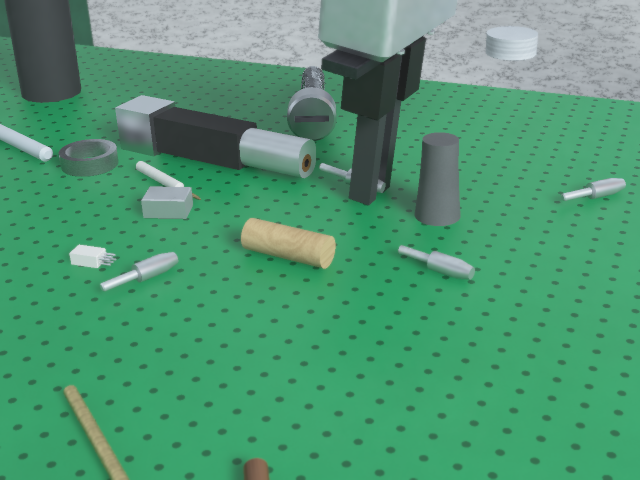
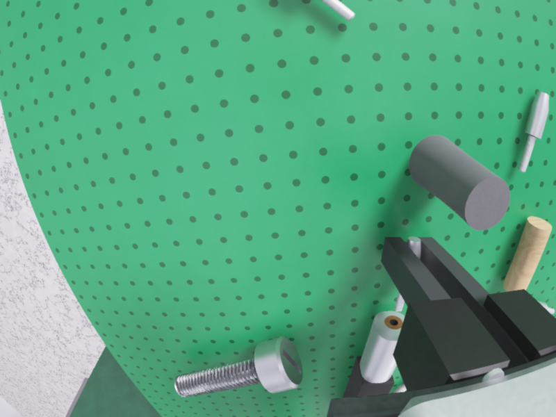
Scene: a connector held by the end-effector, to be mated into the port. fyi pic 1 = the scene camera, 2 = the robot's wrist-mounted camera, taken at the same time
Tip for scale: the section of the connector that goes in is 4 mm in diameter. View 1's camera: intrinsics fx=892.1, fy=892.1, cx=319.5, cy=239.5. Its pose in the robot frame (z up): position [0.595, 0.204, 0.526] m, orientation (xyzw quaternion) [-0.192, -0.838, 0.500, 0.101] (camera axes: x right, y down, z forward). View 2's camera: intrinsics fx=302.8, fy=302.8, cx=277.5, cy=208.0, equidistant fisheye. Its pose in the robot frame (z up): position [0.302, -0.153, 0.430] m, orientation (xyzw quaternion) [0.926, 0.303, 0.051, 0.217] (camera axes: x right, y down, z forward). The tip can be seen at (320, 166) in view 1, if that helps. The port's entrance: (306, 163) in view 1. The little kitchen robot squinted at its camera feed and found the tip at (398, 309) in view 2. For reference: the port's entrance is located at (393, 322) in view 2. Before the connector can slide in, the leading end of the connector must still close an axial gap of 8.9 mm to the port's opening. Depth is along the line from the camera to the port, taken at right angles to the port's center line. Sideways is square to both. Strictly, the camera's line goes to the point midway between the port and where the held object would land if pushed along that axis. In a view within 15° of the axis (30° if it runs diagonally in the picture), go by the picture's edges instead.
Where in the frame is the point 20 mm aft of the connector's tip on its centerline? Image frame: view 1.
(352, 177)
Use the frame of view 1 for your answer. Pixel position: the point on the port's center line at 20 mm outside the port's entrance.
(338, 169)
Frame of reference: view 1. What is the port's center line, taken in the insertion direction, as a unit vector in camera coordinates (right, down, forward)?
[-0.87, -0.22, 0.45]
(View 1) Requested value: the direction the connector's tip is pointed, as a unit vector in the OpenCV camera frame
[-0.86, -0.33, 0.39]
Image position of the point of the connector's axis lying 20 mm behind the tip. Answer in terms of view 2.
(406, 275)
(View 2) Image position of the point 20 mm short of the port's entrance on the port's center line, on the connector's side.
(403, 293)
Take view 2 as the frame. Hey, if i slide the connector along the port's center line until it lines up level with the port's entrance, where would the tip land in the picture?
(393, 322)
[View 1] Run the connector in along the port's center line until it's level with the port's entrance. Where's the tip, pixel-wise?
(306, 163)
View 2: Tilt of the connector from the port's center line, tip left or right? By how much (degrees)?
3° right
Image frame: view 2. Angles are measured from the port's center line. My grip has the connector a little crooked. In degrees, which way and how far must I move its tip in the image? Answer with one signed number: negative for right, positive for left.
3°
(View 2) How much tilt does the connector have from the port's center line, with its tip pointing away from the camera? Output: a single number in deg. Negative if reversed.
-6
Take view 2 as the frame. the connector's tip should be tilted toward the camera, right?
no
